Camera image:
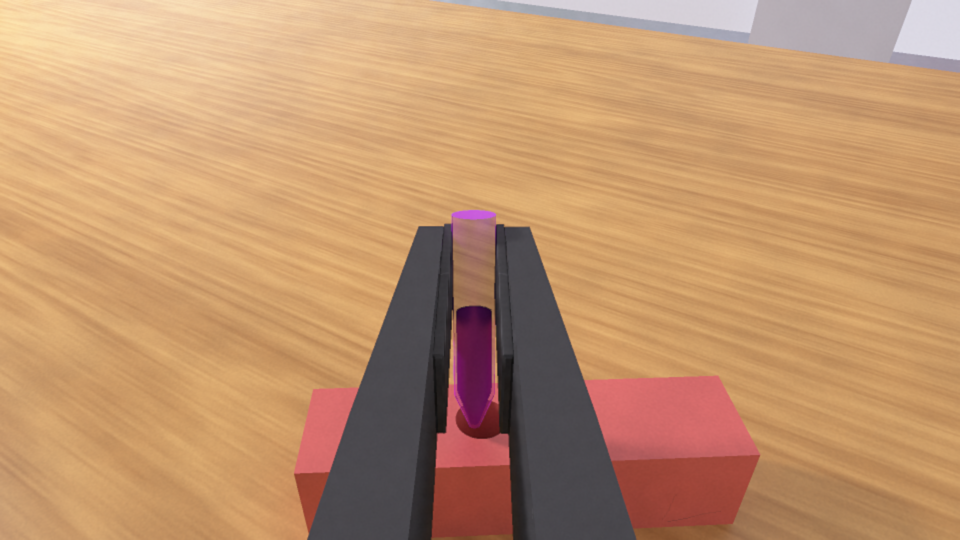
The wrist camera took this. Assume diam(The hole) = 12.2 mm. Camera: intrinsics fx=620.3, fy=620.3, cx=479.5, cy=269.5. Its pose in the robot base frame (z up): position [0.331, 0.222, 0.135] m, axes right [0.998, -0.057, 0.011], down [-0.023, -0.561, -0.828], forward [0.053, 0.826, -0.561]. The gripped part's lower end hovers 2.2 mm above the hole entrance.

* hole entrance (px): (481, 418)
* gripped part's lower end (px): (474, 425)
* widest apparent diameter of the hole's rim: 52 px
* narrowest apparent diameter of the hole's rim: 40 px
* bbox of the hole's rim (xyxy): [455, 399, 507, 439]
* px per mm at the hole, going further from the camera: 3.3
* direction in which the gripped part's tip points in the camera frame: [0.00, 0.96, 0.29]
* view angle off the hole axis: 42.4°
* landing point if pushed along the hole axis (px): (474, 432)
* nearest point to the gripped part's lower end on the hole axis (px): (481, 411)
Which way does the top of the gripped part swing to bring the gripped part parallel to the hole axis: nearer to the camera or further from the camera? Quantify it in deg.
nearer, 17.2°
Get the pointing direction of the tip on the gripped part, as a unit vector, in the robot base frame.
[-0.01, -0.30, -0.96]
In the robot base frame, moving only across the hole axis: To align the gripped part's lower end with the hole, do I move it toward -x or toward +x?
+x
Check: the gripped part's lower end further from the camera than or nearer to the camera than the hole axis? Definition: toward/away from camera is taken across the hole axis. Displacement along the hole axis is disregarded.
nearer
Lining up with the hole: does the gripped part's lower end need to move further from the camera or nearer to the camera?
further
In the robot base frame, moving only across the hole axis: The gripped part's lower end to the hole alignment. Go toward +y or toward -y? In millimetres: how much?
+y, 4.0 mm
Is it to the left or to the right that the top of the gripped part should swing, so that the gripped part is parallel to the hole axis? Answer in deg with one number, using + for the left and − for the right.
-0.7
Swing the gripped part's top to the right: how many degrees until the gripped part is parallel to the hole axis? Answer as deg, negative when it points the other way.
0.7
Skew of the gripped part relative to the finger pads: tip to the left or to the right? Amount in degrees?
right, 0.5°
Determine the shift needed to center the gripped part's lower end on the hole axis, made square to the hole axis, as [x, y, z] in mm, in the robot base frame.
[1.9, 4.0, 0.0]
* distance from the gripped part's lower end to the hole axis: 4.5 mm
